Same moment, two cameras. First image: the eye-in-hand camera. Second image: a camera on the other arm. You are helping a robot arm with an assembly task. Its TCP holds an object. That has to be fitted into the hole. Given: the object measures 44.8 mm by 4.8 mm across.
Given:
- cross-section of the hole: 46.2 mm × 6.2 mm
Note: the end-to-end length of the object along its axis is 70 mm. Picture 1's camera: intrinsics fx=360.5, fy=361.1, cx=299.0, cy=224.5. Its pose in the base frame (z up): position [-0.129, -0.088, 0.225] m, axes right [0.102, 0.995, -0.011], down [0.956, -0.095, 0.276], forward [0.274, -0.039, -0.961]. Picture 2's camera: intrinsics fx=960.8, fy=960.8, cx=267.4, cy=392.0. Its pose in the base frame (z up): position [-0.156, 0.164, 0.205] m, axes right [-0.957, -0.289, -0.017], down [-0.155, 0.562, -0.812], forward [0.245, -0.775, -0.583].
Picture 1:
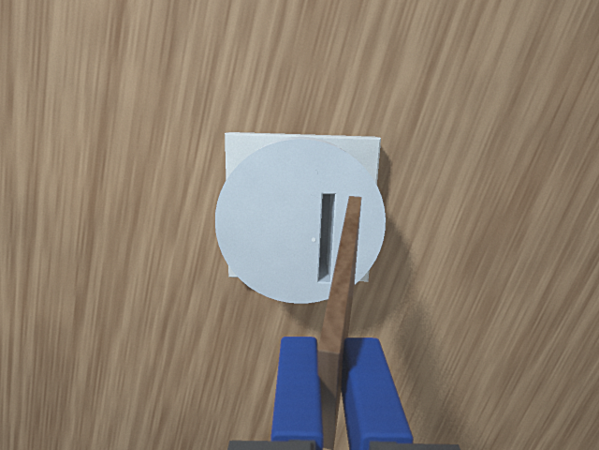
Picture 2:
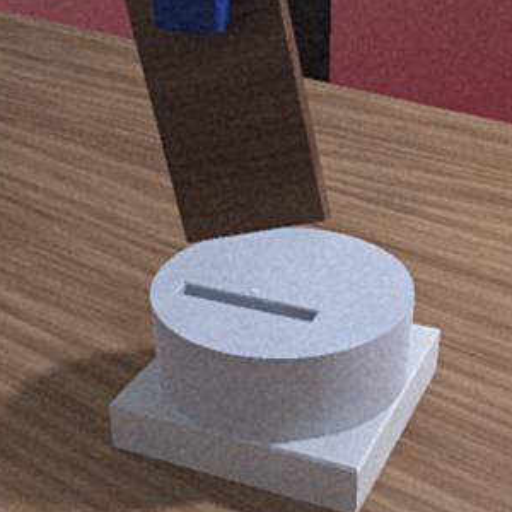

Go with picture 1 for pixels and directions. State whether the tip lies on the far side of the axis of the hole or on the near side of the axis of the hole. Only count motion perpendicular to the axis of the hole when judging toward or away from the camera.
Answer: Near side
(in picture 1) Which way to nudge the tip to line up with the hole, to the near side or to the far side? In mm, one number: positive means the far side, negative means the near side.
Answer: 6
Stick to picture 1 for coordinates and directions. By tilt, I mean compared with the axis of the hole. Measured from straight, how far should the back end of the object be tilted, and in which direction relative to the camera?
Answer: 14°, toward the camera
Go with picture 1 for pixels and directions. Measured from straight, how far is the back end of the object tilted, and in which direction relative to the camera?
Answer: 14°, away from the camera
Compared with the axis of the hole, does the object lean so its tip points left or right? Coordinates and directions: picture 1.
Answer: Right
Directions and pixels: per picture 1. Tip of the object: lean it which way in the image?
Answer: Left
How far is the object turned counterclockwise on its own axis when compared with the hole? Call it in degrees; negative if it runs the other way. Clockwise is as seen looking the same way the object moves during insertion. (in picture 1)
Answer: 1
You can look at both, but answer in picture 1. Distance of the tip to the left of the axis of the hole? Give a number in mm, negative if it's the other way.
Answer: -11
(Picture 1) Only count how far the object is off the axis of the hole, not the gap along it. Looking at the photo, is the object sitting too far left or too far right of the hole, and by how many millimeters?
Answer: Too far right, 11 mm
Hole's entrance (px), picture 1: (326, 239)
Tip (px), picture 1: (352, 243)
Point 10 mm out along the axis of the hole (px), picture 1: (327, 246)
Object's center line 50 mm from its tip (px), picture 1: (336, 341)
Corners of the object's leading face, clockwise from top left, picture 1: (349, 195), (361, 196), (354, 283), (343, 282)
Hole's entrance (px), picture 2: (245, 301)
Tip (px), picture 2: (257, 231)
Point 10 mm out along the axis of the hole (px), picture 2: (244, 272)
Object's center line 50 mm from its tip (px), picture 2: (214, 49)
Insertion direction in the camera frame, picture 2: [0.02, 0.81, 0.58]
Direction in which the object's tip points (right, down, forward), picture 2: [0.22, 0.93, 0.29]
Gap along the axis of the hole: 29 mm
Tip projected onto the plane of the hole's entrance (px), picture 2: (259, 319)
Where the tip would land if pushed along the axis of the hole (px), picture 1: (344, 223)
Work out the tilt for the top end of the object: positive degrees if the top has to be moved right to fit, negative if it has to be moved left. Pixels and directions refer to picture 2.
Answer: +12°
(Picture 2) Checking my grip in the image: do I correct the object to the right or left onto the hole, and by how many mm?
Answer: Left, 4 mm
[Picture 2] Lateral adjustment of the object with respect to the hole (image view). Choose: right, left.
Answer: Left
